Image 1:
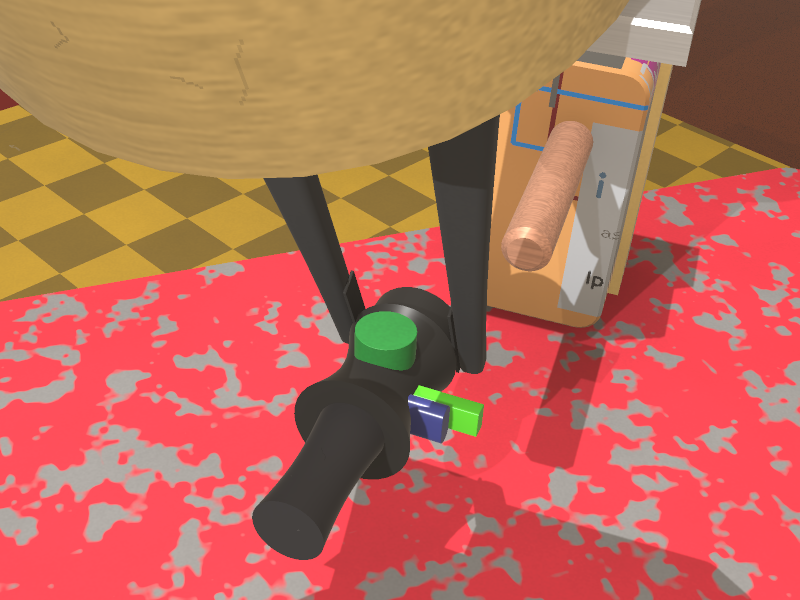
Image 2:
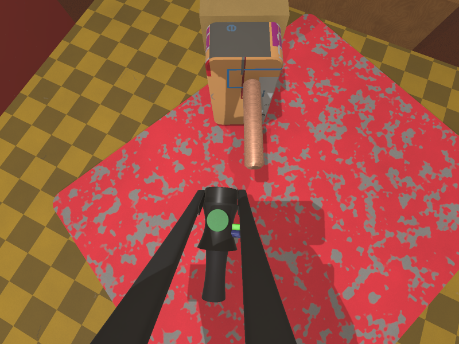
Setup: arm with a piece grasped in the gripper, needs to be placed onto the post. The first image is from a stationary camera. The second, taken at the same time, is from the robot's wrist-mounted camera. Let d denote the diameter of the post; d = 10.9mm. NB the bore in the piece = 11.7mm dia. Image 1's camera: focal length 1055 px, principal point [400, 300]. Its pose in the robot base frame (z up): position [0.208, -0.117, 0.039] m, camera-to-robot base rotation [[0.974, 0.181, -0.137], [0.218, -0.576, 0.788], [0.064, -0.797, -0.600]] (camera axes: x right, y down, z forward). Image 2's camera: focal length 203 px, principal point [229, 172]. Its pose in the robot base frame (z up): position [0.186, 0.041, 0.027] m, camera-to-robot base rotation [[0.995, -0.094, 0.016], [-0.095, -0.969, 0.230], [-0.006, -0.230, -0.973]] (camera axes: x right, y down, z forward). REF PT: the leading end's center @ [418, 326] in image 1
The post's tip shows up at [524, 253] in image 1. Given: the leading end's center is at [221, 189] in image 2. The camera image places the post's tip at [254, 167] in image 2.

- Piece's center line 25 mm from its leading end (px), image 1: [372, 397]
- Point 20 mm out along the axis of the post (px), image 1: [502, 307]
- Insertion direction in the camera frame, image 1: [0.31, -0.56, 0.77]
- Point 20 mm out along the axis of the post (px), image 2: [255, 203]
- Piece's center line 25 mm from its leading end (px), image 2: [218, 229]
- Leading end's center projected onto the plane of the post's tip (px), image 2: [221, 175]
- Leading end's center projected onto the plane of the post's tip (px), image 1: [430, 302]
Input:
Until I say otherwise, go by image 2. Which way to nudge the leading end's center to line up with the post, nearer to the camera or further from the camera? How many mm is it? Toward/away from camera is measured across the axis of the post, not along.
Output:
17.8 mm nearer
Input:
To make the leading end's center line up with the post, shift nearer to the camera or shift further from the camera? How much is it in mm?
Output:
17.8 mm nearer
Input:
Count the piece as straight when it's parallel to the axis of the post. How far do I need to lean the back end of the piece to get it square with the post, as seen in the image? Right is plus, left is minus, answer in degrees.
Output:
3.9°
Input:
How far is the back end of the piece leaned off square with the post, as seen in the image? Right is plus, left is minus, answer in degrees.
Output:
-3.9°
